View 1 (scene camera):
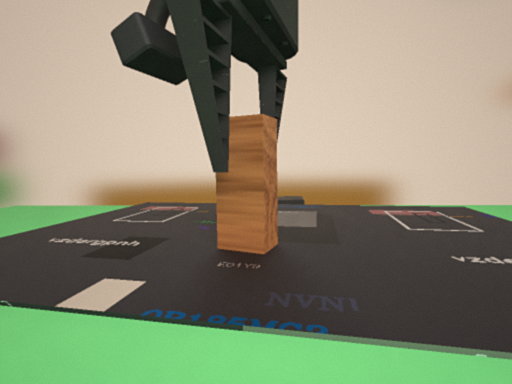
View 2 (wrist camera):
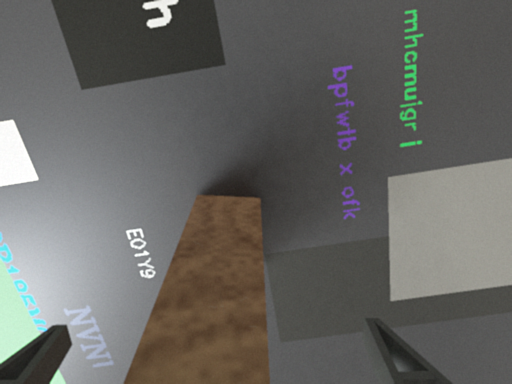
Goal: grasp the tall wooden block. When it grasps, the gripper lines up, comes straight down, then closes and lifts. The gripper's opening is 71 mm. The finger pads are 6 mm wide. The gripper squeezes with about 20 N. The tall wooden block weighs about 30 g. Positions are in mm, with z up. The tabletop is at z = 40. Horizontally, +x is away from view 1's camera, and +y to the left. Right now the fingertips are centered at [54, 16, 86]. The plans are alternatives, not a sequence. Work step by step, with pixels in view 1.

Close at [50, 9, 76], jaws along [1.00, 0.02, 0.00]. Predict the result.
Open fingertips: [258, 182] and [263, 192]
Their height above the table: 36 mm
Way in: clear.
The fingers overlap it by 39 mm from their tips.
Width at the pads: 26 mm
Once gripped, the pads press on it about 10° from head-on.
Weight: about 30 g
Center of mass: [247, 183], 9 mm horizontally from the middle of where it's gripped
The pads can hold that.
Answer: It's held firmly, and lifts cleanly.

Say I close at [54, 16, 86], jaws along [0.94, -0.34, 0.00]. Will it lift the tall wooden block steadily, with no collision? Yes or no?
Open fingertips: [222, 172] and [267, 168]
Their height above the table: 46 mm
Way in: clear.
The fingers overlap it by 30 mm from their tips.
Width at the pads: 22 mm
Once gripped, the pads press on it head-on.
Weight: about 30 g
Center of mass: [247, 183], 2 mm horizontally from the middle of where it's gripped
The pads can hold that.
Answer: Yes

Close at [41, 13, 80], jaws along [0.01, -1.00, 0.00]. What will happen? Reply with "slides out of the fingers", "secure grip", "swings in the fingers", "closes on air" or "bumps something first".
Open fingertips: [187, 182] and [317, 180]
Their height above the table: 40 mm
Way in: clear.
The fingers overlap it by 36 mm from their tips.
They meet a corner or a slope.
That's too steep for friction to hold.
Answer: slides out of the fingers
